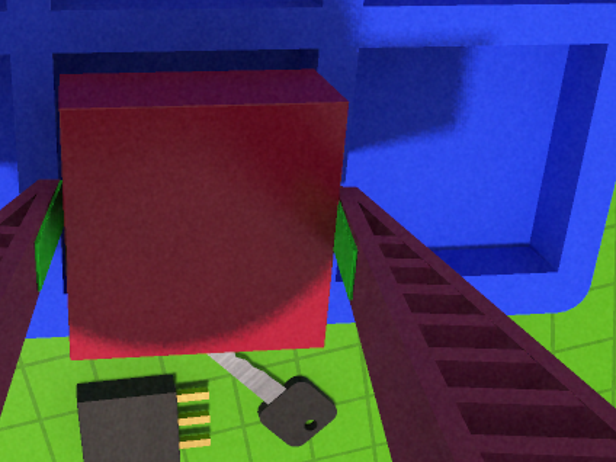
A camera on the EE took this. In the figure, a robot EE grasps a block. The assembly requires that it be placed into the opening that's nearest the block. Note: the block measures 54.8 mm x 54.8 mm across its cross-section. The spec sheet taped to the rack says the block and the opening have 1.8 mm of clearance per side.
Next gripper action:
Shift the block 1.2 mm towards the camera. Then slide it straight in.
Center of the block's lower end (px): (185, 190)
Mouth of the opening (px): (185, 177)
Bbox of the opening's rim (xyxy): [52, 48, 319, 293]
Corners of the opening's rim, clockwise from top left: (52, 53), (319, 48), (299, 283), (63, 293)
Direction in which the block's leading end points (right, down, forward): [-0.10, -0.42, 0.90]
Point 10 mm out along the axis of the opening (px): (191, 193)
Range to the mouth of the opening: 20.1 cm
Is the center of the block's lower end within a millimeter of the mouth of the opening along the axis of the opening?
No
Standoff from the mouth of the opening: 4.7 mm
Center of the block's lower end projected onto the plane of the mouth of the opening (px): (183, 183)
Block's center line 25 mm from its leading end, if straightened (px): (202, 236)
